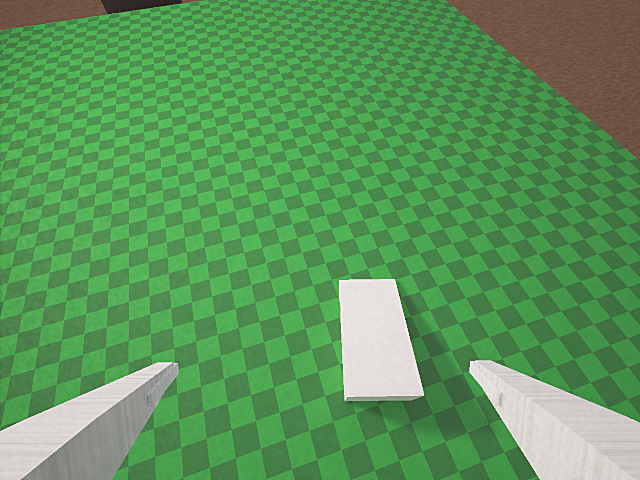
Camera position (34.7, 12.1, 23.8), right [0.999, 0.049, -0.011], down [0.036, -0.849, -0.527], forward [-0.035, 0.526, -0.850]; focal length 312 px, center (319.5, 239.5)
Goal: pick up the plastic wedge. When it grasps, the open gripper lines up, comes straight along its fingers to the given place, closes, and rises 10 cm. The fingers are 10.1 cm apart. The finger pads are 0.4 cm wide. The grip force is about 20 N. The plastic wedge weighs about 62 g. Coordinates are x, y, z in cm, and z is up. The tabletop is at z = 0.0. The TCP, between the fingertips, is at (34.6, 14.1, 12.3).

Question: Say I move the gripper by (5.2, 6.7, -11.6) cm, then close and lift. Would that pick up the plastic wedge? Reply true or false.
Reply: true
